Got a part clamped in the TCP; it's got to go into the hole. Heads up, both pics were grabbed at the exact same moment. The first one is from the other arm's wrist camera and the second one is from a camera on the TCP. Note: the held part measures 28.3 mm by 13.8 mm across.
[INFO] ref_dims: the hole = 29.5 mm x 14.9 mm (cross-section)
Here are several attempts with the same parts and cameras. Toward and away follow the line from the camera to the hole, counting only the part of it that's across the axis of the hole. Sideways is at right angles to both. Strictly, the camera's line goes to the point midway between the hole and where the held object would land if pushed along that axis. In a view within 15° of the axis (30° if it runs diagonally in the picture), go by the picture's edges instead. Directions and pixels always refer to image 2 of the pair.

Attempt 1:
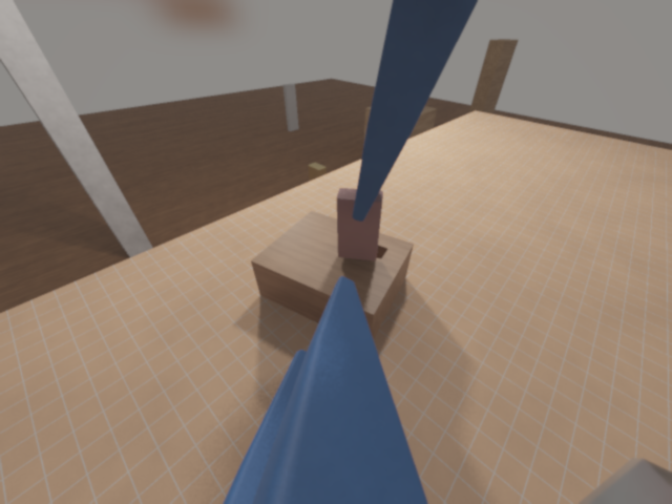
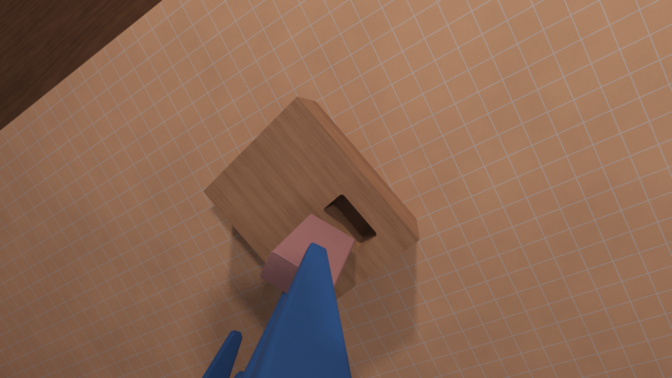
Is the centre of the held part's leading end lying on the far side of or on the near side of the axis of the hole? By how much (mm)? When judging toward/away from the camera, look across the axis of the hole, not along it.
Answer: Far side, 12.2 mm
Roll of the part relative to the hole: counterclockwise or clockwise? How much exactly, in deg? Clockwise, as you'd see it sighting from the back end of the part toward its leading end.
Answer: Counterclockwise, 20 degrees
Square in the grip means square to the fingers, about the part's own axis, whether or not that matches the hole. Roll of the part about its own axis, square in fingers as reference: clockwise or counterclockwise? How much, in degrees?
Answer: Counterclockwise, 1 degree
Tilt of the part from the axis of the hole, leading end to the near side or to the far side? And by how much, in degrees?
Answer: Near side, 2 degrees
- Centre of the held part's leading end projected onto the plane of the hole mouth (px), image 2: (329, 234)

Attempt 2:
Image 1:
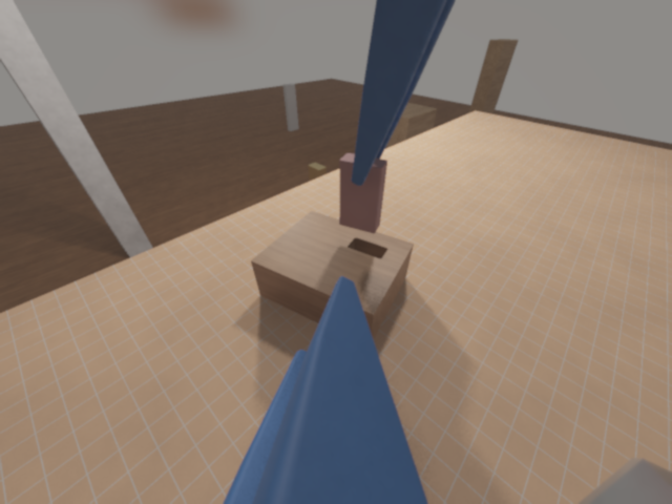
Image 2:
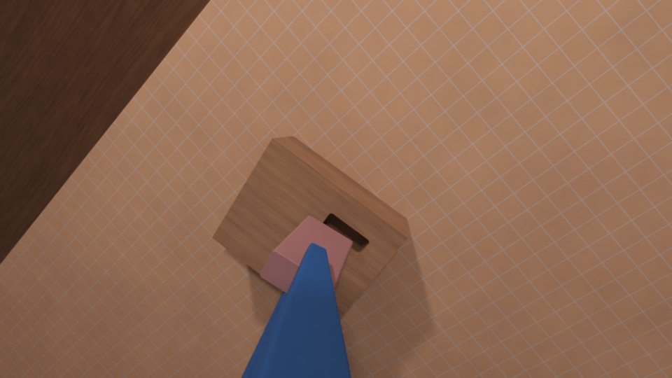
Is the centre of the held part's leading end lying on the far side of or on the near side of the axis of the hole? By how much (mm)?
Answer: Near side, 1.2 mm
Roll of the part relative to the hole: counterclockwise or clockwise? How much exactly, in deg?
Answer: Counterclockwise, 6 degrees
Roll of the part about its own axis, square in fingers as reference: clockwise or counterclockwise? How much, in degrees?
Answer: 0 degrees
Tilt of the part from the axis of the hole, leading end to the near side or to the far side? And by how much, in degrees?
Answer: 0 degrees
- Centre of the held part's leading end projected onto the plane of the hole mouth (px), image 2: (332, 227)
